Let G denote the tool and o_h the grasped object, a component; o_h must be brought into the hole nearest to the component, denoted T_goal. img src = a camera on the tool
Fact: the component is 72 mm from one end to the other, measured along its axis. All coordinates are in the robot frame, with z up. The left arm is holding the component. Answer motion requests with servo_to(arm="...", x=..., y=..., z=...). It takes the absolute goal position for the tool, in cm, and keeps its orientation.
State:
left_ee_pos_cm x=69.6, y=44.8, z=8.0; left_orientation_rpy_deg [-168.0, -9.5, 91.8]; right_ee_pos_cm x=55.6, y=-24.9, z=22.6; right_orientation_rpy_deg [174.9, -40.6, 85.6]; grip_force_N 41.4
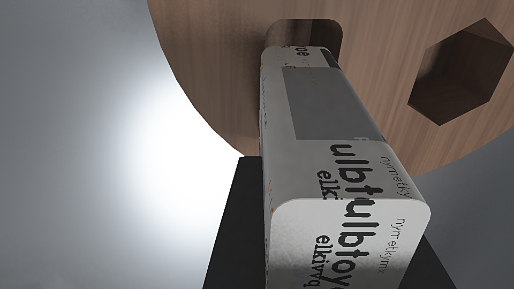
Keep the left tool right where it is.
servo_to(arm="left", x=69.6, y=44.8, z=8.0)
